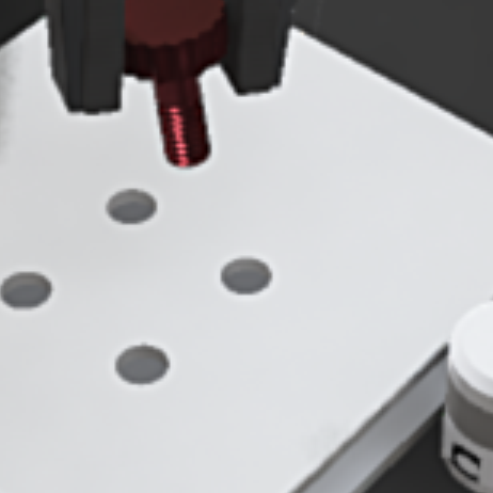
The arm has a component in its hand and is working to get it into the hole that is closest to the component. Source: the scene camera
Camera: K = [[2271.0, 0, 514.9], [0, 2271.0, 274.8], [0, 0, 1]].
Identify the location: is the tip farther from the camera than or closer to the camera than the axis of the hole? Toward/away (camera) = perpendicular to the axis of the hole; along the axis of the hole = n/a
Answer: farther
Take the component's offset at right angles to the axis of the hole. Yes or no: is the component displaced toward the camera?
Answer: No
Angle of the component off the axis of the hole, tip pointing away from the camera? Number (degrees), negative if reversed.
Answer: -3
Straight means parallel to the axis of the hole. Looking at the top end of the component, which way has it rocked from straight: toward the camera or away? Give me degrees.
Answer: Away from the camera, 3°
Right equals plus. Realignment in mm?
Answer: 9.2 mm
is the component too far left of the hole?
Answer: yes
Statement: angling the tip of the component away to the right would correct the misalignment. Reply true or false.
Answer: false
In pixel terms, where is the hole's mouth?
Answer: [246, 276]
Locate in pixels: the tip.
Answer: [188, 154]
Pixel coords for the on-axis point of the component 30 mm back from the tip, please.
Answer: [163, 9]
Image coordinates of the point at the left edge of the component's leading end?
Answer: [165, 156]
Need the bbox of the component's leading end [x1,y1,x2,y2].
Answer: [165, 139, 211, 169]
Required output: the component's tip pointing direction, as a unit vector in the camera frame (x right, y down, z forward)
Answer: [0.03, 0.72, 0.69]
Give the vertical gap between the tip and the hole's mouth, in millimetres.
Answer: 27.8 mm
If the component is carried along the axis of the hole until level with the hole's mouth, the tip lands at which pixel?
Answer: [193, 269]
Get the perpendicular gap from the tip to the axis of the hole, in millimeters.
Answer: 9.4 mm
